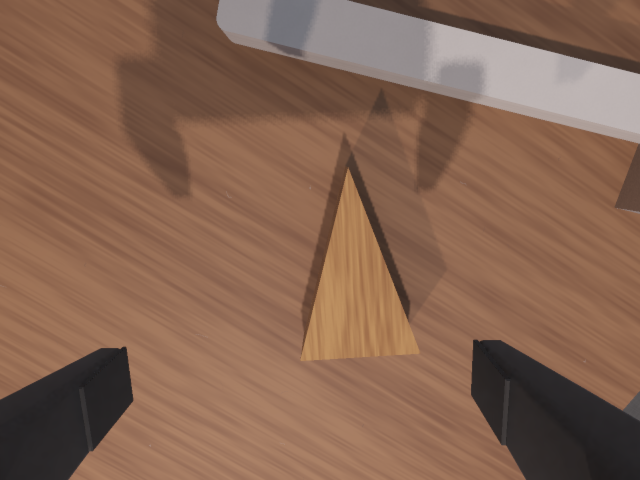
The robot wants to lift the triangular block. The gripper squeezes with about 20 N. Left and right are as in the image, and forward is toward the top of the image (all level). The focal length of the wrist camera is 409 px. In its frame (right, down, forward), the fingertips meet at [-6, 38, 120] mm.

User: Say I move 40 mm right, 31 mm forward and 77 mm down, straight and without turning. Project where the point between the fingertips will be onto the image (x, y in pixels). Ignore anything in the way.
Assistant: [396, 224]

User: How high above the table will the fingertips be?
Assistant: 23 mm

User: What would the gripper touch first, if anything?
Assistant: Nothing

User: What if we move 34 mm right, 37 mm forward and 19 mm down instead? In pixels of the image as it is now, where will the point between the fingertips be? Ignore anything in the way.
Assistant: [409, 235]

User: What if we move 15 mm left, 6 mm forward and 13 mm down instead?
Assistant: [255, 333]
